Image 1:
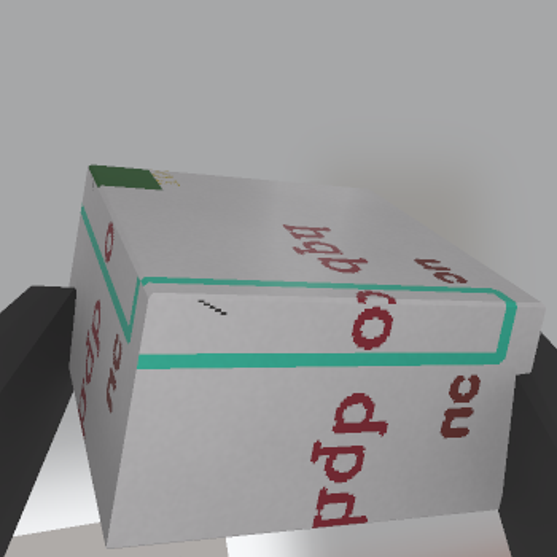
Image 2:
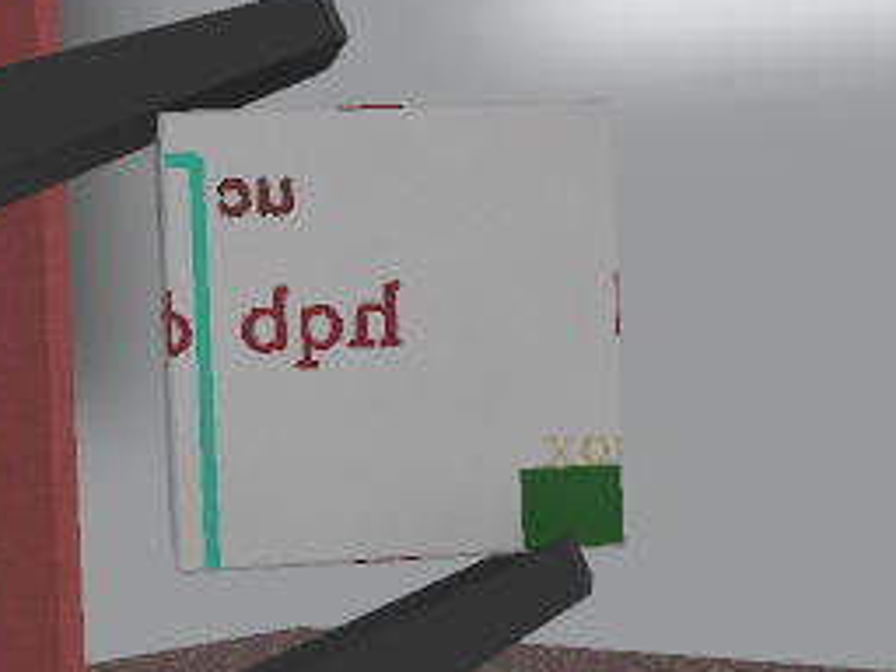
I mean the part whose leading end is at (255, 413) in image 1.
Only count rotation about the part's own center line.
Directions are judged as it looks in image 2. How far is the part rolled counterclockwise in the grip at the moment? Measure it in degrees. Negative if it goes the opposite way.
-21

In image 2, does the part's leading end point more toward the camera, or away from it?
toward

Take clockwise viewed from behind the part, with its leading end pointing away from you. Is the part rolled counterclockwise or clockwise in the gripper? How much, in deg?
counterclockwise, 21°
